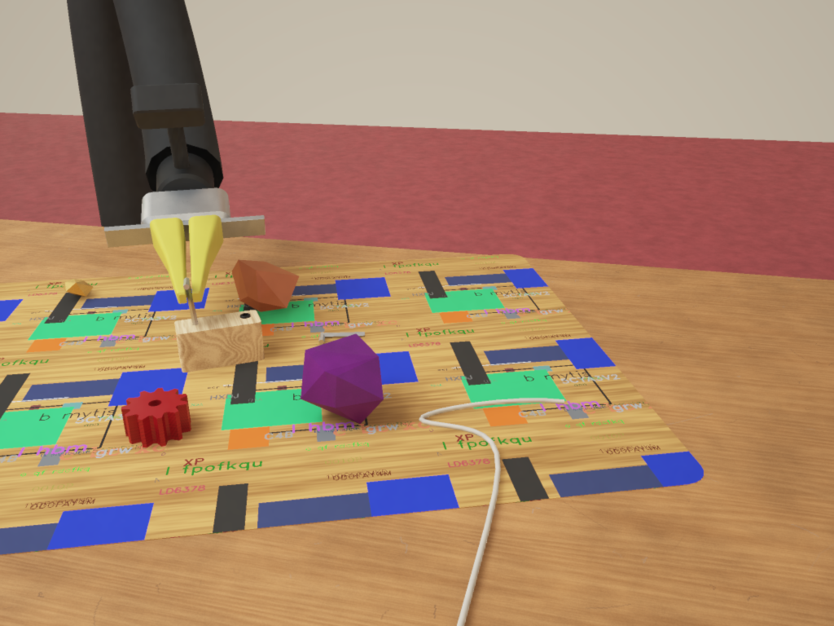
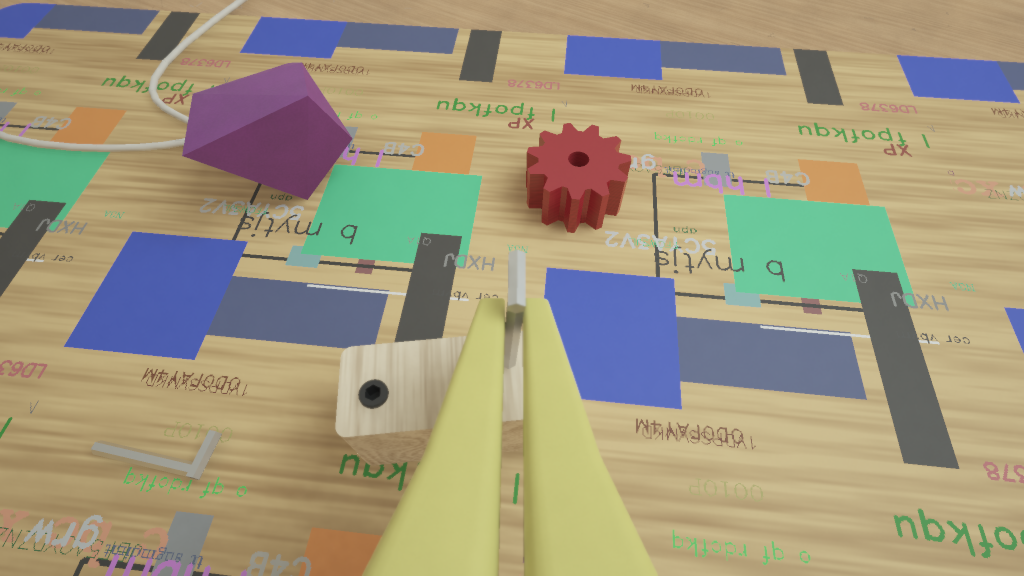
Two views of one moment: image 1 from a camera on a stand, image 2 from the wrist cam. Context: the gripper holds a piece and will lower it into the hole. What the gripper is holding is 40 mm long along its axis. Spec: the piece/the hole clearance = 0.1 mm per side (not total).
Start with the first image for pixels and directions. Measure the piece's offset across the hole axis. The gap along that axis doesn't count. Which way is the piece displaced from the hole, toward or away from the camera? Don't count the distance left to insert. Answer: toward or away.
toward
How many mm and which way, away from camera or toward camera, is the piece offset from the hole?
8.9 mm toward the camera.
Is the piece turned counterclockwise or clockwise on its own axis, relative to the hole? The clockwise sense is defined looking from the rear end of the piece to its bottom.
clockwise
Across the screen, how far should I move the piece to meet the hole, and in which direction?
40.0 mm to the right
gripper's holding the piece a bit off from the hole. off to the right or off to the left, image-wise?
to the left
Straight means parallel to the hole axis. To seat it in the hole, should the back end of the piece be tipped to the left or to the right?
right
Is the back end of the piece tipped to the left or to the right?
left
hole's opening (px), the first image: (245, 314)
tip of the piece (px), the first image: (195, 324)
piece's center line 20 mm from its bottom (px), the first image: (190, 301)
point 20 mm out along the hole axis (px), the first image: (242, 292)
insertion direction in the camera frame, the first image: [0.01, 0.92, 0.39]
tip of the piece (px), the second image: (508, 362)
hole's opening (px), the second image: (372, 392)
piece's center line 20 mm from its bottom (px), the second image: (512, 332)
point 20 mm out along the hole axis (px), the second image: (355, 365)
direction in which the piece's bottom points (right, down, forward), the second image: [-0.06, 0.52, 0.85]
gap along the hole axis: 0.3 mm
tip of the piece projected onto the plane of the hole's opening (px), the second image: (508, 362)
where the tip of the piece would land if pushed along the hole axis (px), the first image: (195, 324)
